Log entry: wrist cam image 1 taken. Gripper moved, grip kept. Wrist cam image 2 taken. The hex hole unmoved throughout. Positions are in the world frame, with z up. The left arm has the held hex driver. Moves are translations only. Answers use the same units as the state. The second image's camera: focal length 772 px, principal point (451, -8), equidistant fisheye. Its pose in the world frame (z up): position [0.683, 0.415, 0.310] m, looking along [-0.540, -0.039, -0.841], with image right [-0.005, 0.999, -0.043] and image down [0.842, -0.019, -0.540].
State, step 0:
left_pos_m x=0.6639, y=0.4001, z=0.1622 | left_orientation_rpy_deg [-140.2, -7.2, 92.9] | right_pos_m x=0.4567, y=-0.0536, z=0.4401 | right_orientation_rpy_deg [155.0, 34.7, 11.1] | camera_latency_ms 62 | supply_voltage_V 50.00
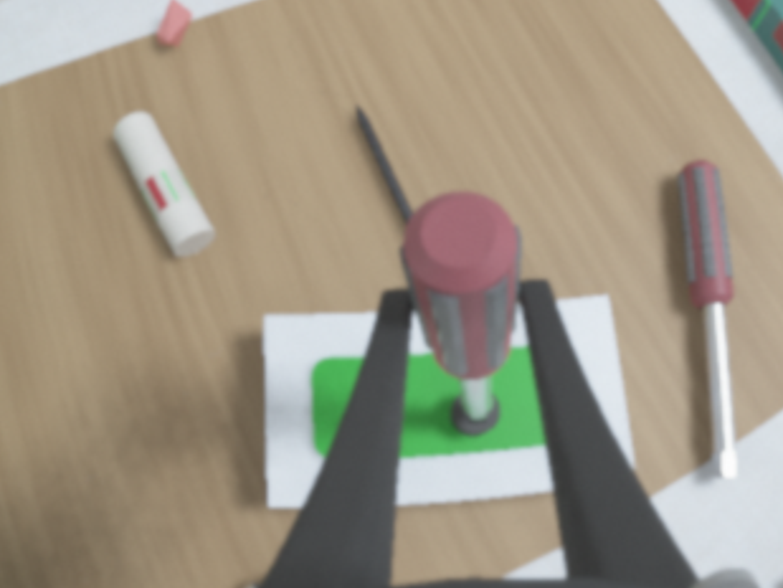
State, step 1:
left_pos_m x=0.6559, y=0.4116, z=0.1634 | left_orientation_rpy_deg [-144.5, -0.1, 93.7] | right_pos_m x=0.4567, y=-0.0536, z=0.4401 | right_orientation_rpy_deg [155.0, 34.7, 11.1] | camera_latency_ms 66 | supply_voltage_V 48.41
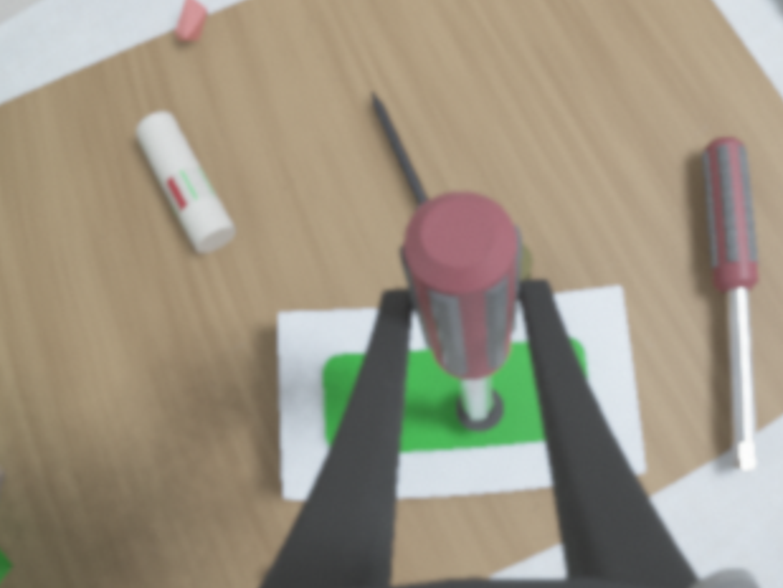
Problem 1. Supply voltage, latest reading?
48.41 V
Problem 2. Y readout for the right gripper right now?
-0.0536 m
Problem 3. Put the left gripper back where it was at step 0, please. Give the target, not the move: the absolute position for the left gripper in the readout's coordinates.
x=0.6639, y=0.4001, z=0.1622
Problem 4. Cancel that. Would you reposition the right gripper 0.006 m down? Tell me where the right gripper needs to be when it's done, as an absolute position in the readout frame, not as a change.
x=0.4567, y=-0.0536, z=0.4341
